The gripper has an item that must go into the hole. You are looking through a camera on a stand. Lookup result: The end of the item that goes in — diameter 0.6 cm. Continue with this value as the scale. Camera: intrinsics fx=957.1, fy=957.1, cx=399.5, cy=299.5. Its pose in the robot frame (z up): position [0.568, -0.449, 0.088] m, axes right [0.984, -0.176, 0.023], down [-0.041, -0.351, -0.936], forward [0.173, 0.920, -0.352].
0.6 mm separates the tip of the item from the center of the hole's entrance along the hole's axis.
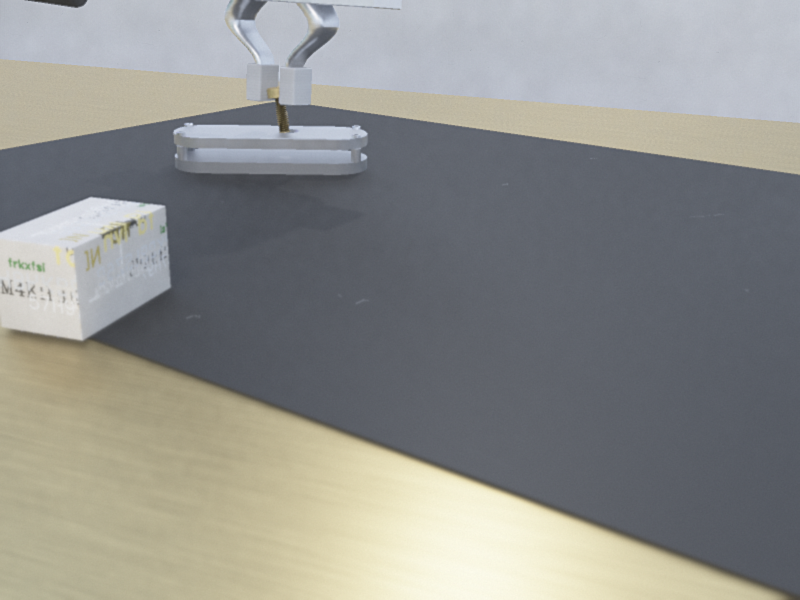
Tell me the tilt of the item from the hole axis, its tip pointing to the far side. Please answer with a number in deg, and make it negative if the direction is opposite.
-5
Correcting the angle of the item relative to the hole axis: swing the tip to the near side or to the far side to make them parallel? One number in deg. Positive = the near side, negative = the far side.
-5
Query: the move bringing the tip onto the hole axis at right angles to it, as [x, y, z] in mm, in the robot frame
[3.1, 6.3, 0.0]
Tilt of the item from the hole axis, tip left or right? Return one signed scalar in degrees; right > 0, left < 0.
7
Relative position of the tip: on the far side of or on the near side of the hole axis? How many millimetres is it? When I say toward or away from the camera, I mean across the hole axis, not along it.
Hard to tell from this view: somewhere between 11.0 mm to the near side and 0.0 mm. A closer look or another angle would help.
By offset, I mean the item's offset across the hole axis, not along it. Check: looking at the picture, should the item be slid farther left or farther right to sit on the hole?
Farther right
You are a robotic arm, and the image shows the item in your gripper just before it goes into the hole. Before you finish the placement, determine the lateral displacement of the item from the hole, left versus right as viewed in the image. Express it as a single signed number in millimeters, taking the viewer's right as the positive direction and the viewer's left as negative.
-2.7 mm
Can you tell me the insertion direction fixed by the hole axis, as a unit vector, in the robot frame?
[0.00, 0.00, -1.00]
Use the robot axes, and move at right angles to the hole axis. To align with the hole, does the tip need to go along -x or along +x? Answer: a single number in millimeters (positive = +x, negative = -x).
3.1
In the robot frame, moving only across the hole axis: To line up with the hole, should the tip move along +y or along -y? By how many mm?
Can't tell exactly from this view: somewhere between 0.0 mm and 11.0 mm +y. I'd look again from closer, or from another side.
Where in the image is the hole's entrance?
(290, 131)
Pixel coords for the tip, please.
(284, 132)
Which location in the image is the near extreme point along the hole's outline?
(290, 132)
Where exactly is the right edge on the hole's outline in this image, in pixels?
(297, 131)
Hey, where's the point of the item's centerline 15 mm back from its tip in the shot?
(280, 101)
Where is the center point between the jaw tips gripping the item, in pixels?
(278, 102)
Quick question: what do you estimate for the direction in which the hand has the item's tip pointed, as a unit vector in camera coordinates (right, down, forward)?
[0.12, 0.95, 0.28]
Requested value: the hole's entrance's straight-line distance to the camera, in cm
48.9 cm
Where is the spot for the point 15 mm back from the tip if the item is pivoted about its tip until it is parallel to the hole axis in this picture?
(284, 101)
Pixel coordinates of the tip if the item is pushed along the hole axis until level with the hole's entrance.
(284, 133)
